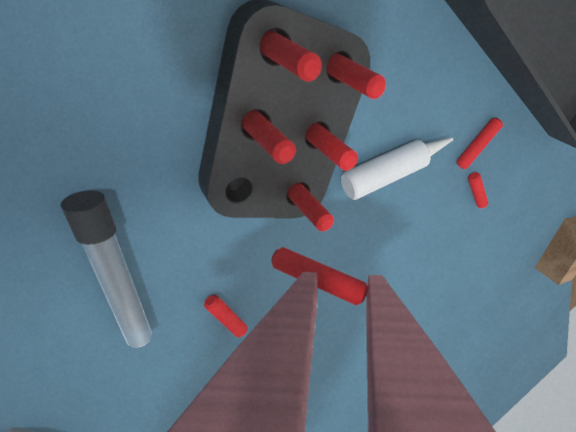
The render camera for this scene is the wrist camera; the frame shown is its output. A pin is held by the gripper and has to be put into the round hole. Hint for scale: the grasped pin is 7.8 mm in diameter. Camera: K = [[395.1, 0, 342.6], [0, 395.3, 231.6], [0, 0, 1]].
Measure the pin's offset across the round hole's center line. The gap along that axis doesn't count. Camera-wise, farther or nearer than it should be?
Farther
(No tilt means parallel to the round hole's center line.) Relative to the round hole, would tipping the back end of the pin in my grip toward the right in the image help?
No
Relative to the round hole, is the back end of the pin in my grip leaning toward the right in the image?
Yes
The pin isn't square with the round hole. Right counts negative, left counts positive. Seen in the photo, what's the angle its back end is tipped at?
-27°
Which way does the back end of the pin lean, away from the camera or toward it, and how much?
Away from the camera, 16 degrees.
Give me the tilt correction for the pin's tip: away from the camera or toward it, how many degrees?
Away from the camera, 16°
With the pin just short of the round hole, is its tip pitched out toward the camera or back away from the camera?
Out toward the camera
